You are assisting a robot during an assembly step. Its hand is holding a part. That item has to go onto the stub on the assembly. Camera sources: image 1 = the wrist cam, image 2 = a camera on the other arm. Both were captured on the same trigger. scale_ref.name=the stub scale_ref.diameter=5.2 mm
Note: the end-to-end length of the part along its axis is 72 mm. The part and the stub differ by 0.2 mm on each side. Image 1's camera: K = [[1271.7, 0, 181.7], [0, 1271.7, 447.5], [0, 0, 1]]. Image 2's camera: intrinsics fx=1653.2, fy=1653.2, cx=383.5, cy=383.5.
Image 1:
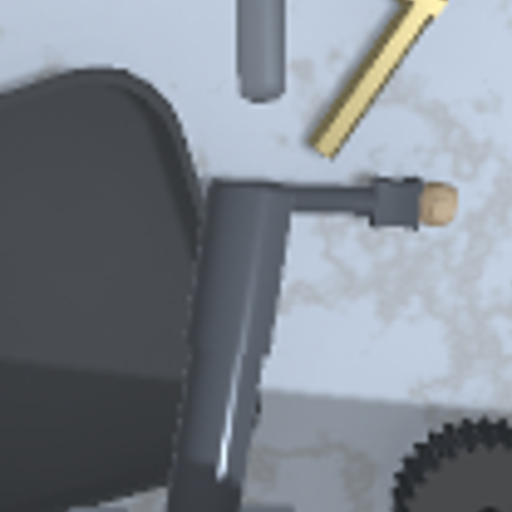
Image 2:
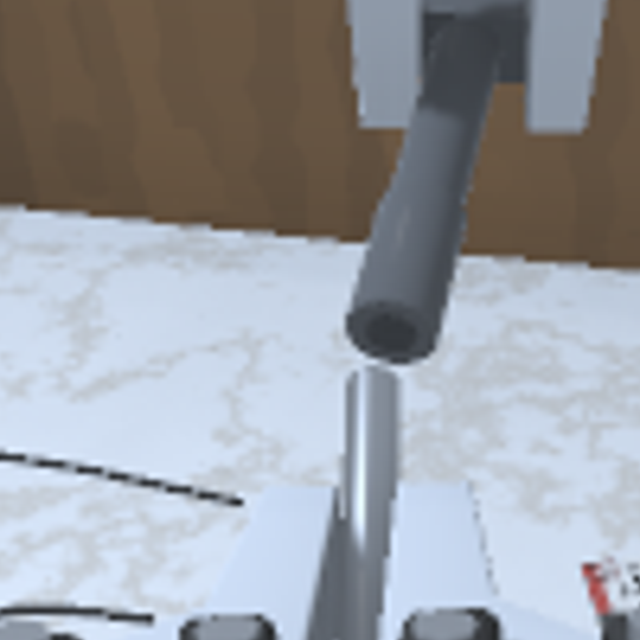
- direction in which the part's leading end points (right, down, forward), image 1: [0.15, -0.98, -0.10]
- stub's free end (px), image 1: x=262, y=99
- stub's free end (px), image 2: x=374, y=377
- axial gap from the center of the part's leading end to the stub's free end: 9 mm
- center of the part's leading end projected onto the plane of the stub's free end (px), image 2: x=389, y=402
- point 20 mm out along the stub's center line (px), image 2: x=378, y=232
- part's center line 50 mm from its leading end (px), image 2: x=469, y=38
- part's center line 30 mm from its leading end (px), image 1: x=210, y=455
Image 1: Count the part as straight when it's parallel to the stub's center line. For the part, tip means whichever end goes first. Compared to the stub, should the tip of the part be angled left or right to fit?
Left.
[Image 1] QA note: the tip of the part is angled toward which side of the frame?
Right
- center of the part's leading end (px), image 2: x=391, y=334
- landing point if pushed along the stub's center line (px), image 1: x=249, y=106
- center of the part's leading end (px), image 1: x=251, y=190
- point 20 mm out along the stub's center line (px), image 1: x=266, y=286
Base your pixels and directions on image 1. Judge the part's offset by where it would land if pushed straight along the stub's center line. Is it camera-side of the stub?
No.
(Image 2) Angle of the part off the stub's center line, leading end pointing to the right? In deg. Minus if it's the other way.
-10
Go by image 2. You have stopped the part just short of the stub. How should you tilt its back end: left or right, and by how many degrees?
Left, 10°
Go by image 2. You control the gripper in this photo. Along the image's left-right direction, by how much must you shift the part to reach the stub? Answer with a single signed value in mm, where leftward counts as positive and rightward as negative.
+2 mm
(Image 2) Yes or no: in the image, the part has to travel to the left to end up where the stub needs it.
Yes
